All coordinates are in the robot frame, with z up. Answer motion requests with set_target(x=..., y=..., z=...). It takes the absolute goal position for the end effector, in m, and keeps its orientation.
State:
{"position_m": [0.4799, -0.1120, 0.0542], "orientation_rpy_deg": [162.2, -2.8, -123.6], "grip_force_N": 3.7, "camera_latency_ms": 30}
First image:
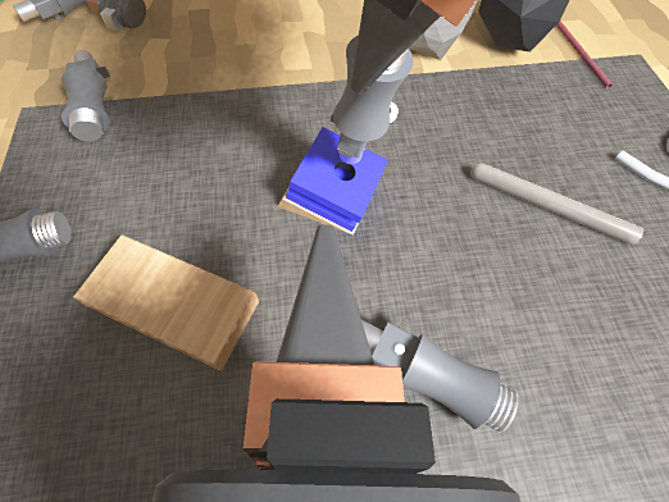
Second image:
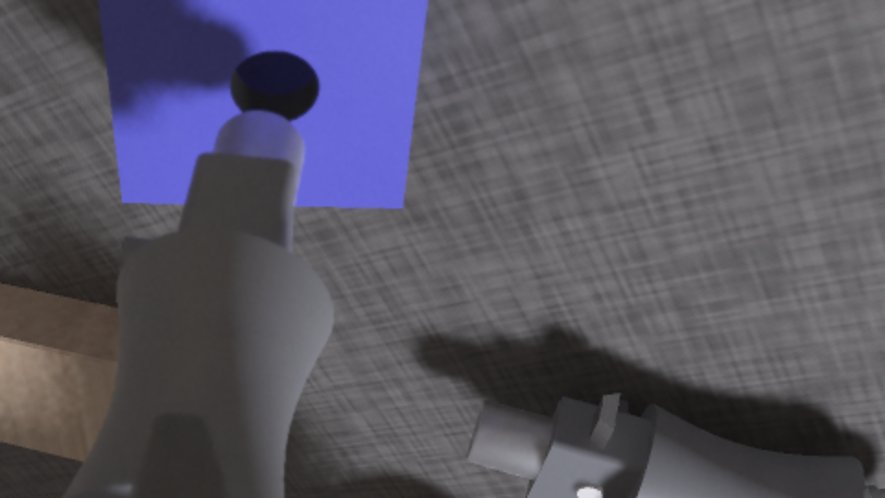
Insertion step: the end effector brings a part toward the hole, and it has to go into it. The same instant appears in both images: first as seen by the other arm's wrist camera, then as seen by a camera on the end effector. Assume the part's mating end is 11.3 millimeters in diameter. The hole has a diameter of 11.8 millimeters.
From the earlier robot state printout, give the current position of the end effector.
[0.4799, -0.1120, 0.0542]
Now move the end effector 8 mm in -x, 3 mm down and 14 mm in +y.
set_target(x=0.4719, y=-0.0980, z=0.0512)
